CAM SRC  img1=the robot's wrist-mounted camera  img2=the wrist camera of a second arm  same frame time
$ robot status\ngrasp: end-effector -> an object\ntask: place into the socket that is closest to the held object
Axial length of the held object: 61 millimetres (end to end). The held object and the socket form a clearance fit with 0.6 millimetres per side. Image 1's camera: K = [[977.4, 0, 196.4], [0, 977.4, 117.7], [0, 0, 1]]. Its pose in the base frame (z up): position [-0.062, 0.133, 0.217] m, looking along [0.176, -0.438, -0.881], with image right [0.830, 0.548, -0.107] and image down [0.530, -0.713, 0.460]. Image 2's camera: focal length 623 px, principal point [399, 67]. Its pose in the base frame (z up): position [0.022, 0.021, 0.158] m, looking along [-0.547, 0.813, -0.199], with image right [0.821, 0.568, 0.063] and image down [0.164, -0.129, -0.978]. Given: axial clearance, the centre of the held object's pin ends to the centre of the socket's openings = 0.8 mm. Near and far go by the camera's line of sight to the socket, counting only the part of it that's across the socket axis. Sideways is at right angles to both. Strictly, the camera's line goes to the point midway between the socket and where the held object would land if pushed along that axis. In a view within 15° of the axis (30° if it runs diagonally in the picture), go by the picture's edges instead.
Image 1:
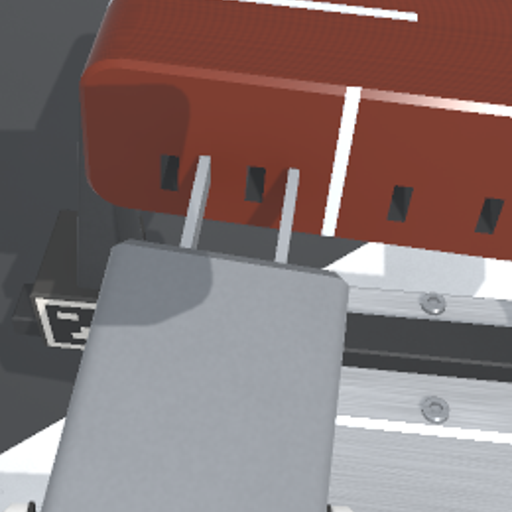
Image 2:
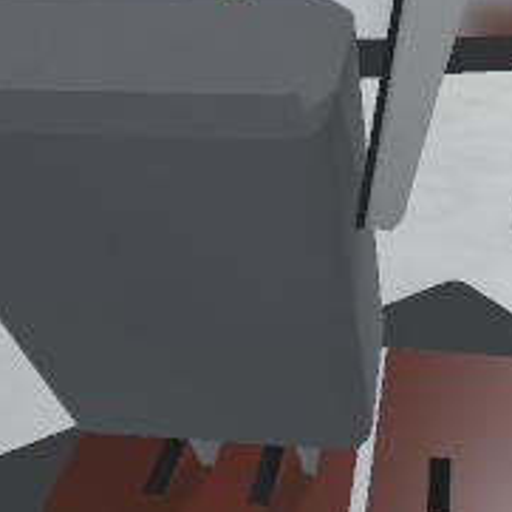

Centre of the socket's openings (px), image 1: [212, 178]
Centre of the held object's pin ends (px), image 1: [249, 173]
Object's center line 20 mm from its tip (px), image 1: [226, 297]
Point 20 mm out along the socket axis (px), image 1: [190, 287]
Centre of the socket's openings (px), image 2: [216, 467]
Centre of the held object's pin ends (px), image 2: [265, 442]
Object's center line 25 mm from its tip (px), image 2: [225, 332]
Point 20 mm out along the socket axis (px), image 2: [192, 354]
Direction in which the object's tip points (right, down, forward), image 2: [0.04, 0.80, 0.59]
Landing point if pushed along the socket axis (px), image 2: [266, 446]
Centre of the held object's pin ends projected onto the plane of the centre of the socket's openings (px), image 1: [250, 169]
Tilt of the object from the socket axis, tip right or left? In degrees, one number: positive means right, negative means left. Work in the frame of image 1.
1
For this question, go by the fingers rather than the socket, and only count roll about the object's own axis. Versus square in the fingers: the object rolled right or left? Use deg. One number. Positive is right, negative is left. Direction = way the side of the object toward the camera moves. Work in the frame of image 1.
-2
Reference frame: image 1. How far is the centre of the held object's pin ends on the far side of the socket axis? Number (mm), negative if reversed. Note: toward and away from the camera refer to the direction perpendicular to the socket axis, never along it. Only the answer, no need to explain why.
-4
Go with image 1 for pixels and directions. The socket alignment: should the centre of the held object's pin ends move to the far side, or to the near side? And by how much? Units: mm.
Far side, 4 mm
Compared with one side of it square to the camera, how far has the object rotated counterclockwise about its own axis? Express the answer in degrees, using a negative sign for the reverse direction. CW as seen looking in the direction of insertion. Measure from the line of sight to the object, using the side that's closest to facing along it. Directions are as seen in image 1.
4
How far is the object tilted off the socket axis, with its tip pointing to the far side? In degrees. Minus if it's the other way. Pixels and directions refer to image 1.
-10
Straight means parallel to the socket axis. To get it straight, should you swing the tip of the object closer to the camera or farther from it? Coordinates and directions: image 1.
farther
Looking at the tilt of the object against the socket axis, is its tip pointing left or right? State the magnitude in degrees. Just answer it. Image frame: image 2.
Right, 6 degrees
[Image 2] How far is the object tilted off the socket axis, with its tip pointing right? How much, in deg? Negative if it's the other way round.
6
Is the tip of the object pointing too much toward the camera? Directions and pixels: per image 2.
No
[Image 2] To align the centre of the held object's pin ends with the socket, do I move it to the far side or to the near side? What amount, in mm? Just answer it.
0 mm
